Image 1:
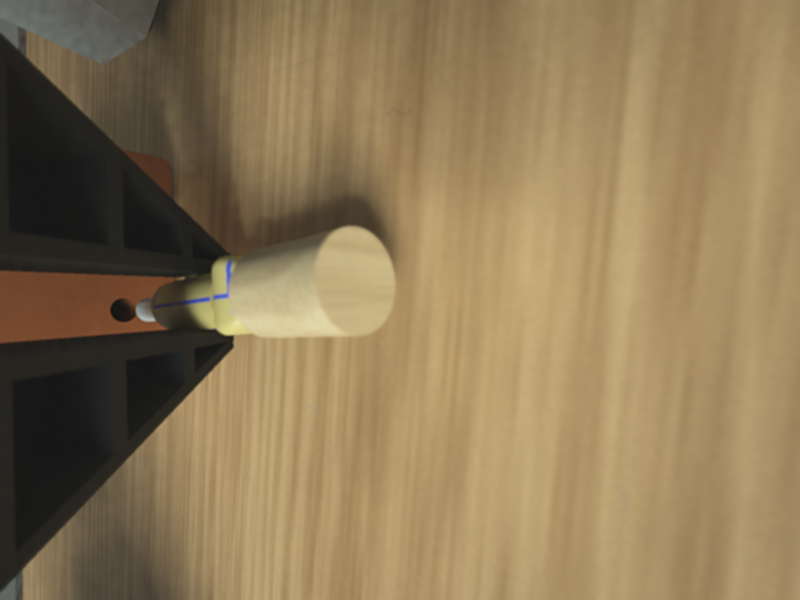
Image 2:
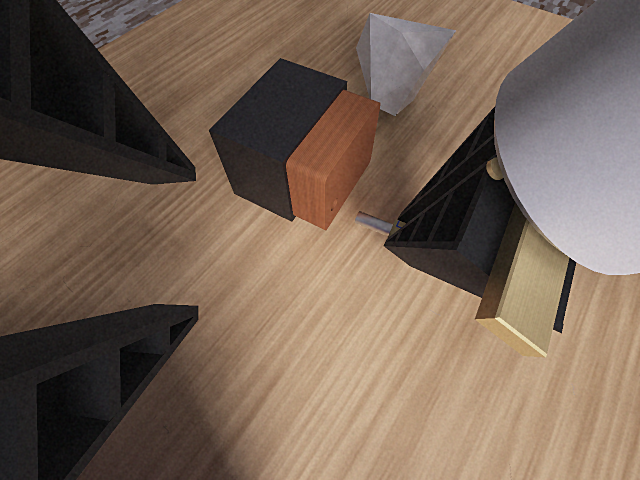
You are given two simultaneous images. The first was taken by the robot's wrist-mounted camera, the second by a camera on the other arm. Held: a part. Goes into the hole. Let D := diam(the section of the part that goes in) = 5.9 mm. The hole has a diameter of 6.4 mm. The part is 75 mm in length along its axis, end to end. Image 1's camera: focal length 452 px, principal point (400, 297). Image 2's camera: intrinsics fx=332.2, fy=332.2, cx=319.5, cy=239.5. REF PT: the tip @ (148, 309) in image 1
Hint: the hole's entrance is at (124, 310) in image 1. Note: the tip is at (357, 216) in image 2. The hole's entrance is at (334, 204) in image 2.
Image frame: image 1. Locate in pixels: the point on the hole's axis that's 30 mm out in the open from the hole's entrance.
(172, 310)
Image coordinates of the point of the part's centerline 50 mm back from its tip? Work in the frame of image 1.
(259, 294)
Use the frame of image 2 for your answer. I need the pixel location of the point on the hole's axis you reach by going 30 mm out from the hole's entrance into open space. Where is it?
(395, 232)
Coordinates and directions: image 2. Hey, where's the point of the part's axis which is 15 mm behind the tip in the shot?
(388, 229)
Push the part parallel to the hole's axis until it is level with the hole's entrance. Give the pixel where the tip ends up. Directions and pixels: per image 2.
(334, 206)
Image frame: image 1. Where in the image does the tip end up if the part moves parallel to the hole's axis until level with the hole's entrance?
(131, 309)
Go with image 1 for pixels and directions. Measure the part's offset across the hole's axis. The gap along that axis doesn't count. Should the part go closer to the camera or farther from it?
Closer
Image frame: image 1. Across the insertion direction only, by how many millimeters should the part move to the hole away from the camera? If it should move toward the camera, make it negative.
-1.7 mm
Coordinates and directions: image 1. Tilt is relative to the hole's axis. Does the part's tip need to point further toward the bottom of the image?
No
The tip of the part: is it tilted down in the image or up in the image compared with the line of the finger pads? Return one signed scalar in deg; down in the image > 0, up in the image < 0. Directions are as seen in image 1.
+3
